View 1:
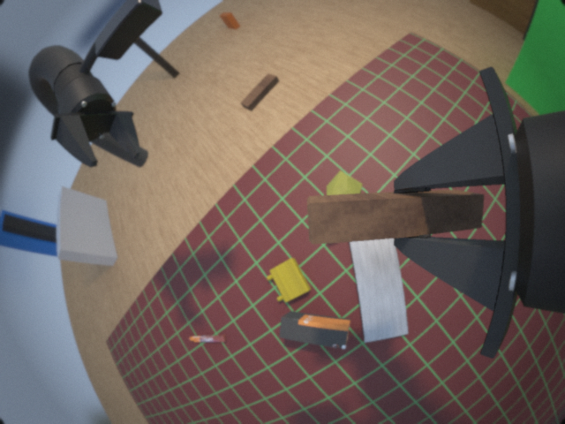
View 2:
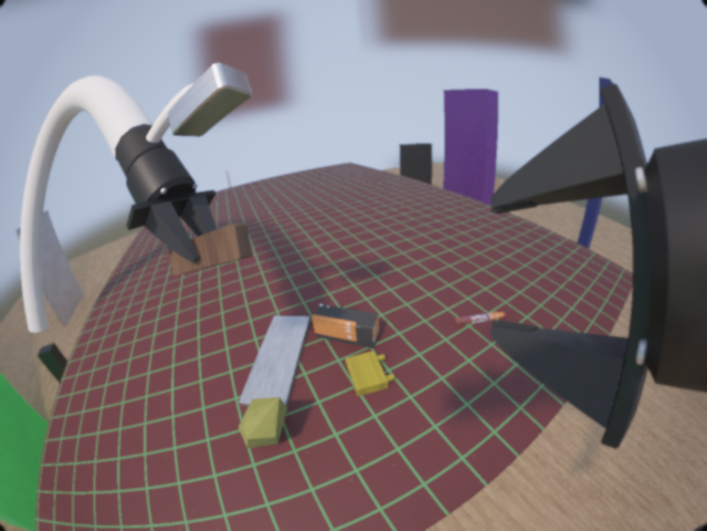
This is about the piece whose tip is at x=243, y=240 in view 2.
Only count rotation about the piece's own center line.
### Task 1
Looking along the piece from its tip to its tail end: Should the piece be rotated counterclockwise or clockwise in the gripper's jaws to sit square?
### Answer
Counterclockwise
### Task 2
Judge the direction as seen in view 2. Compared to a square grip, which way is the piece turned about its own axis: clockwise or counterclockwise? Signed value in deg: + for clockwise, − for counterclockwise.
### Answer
11
